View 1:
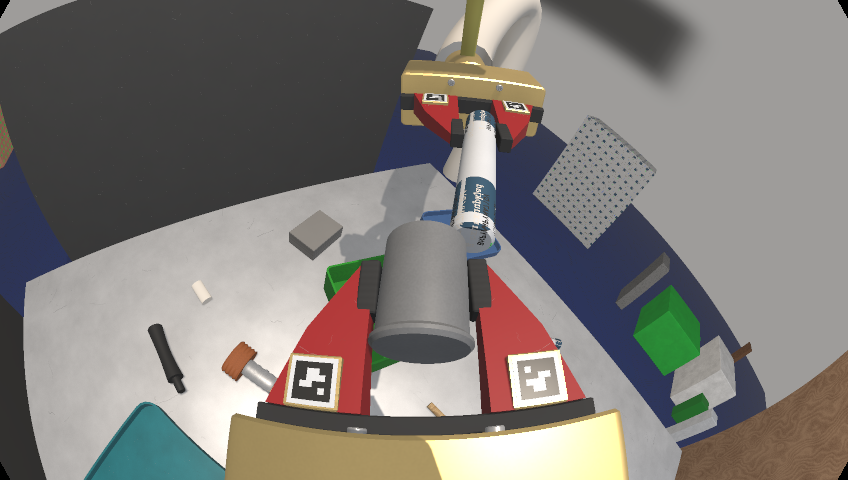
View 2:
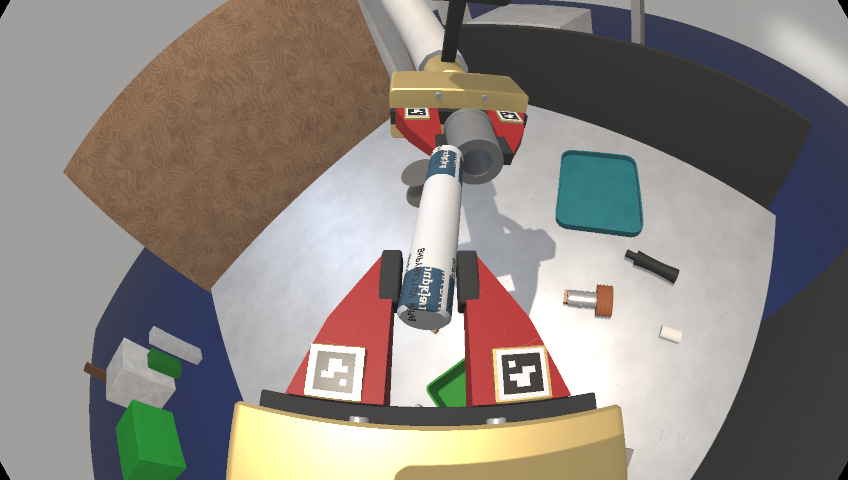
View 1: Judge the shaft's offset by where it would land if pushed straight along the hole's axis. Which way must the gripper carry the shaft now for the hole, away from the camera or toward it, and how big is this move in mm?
Away from the camera, 2.3 mm.

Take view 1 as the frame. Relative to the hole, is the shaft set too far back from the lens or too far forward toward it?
Too far forward toward the lens, 2.3 mm.

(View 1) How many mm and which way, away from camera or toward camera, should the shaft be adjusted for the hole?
2.3 mm away from the camera.

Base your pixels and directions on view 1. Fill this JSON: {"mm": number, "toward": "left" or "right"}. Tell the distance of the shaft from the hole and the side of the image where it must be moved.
{"mm": 17.4, "toward": "left"}

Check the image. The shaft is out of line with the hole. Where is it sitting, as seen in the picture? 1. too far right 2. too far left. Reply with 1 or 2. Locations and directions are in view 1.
1

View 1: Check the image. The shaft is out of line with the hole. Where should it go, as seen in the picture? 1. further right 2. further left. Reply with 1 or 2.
2

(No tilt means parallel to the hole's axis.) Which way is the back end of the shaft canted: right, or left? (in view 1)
It's canted right.

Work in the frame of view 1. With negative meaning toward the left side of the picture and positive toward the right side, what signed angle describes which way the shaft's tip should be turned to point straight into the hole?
+8°
